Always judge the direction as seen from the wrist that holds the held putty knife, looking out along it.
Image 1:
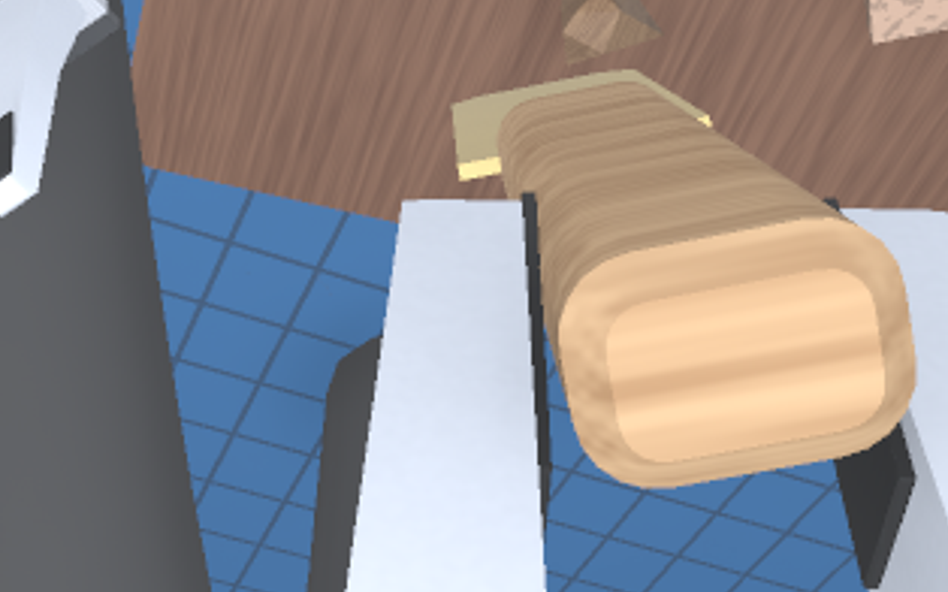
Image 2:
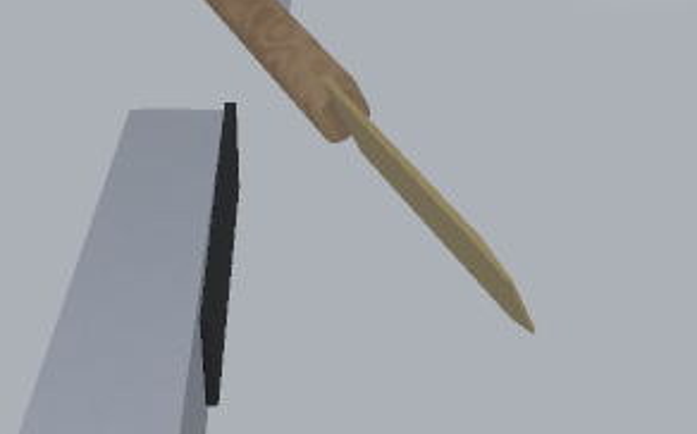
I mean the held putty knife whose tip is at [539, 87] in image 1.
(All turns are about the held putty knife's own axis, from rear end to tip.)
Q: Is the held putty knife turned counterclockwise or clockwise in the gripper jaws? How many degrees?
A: counterclockwise, 12.4 degrees
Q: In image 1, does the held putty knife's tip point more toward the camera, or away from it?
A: away
